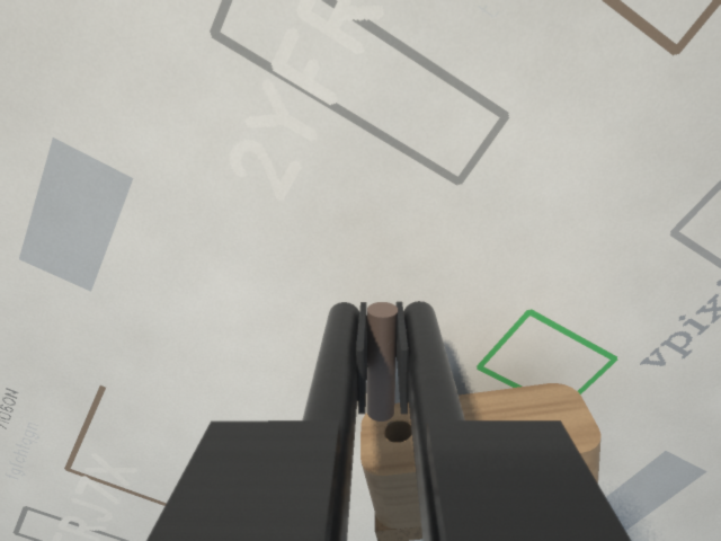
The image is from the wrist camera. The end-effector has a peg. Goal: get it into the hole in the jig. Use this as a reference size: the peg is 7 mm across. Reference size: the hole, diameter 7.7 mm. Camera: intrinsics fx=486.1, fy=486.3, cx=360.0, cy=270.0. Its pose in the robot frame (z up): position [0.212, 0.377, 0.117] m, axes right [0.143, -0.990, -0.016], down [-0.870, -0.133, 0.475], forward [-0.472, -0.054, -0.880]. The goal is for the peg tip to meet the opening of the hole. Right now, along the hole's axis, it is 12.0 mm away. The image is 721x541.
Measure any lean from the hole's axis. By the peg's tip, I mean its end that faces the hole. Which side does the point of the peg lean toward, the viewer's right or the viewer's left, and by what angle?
The viewer's left, 11°
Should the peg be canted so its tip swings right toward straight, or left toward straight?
Right
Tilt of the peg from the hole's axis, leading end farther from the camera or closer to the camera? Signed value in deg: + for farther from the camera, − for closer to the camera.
-1
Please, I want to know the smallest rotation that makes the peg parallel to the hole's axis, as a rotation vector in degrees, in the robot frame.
[1, -2, 11]
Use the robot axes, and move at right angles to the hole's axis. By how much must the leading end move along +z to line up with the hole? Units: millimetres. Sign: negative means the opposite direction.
-4.5
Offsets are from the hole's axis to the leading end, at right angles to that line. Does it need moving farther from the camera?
Yes.
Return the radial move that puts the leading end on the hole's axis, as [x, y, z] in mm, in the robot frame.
[1.0, -2.7, -4.5]
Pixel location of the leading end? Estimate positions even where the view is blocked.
[380, 411]
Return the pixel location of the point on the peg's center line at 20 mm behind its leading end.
[381, 346]
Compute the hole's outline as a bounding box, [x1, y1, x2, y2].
[384, 419, 412, 441]
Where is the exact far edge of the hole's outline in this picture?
[395, 420]
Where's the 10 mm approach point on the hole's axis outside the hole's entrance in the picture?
[392, 403]
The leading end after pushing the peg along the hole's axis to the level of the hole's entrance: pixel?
[388, 444]
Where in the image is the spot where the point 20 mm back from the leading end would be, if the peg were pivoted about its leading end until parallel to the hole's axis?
[366, 349]
